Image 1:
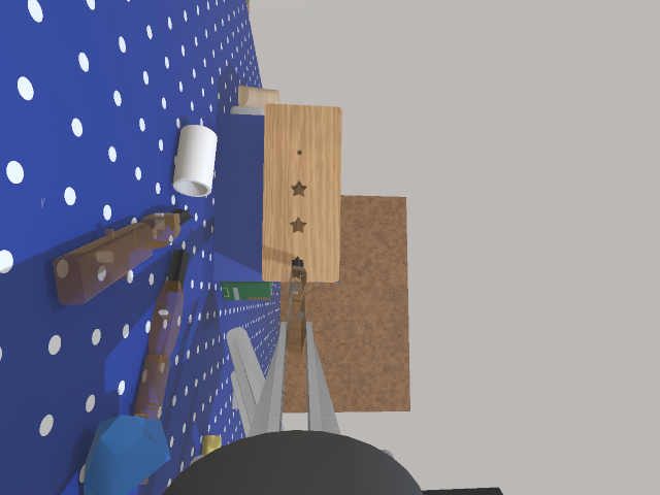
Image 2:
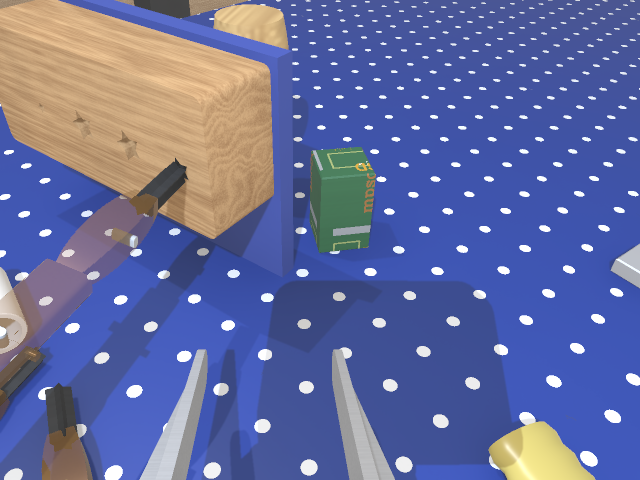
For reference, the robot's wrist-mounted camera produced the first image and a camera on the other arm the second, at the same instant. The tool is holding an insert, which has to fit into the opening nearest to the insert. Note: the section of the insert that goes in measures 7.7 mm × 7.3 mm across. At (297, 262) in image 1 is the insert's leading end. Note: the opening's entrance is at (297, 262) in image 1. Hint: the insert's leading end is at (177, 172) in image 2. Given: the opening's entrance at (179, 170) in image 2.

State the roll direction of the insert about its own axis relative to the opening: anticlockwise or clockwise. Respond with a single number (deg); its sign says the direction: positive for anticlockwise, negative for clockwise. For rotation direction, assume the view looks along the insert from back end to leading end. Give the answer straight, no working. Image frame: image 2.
-11

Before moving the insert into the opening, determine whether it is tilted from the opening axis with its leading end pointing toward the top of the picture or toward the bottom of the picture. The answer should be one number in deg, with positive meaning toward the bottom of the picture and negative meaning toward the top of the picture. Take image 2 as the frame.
-9

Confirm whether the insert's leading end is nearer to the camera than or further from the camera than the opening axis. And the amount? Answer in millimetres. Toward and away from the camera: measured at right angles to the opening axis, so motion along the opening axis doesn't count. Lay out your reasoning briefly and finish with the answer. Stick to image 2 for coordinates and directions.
Leading end at (177, 172), opening at (179, 170)
Gap along the axis ≈ 1.4 mm
Pushed straight in, it lands at (180, 170)
Its miss has a component of 0.1 px nearer to the camera
Scale that way ≈ 1.73 px/mm
Offset = 0.1 / 1.73 = 0.1 mm
Answer: 0.1 mm nearer

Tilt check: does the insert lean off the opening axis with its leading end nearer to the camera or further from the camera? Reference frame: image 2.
further

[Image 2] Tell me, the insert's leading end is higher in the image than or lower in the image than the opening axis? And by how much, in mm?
0.1 mm lower
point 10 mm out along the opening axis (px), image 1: (297, 263)
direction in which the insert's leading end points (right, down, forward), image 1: [-0.08, -0.29, 0.96]
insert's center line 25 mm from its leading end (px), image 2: (132, 215)
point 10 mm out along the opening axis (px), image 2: (156, 183)
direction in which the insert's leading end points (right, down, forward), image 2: [0.31, -0.58, 0.75]
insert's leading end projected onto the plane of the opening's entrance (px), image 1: (297, 262)
